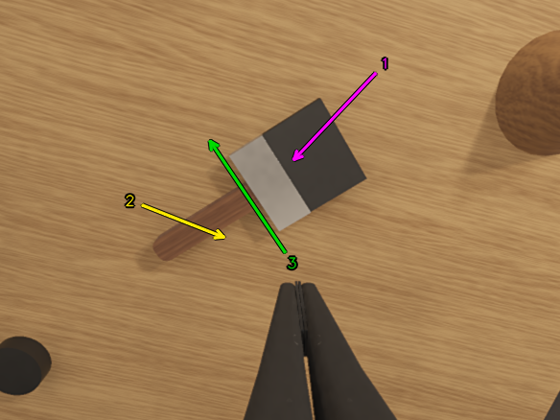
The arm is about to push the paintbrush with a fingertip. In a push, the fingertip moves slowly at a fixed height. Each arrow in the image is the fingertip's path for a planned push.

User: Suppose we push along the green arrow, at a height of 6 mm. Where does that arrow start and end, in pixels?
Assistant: From (284, 252) to (210, 141)

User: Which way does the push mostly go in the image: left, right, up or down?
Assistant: up

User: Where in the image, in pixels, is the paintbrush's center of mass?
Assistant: (268, 184)

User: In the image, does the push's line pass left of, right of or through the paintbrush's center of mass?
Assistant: Left of it

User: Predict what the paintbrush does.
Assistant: It slides, and turns clockwise by about 50° (seen from above).
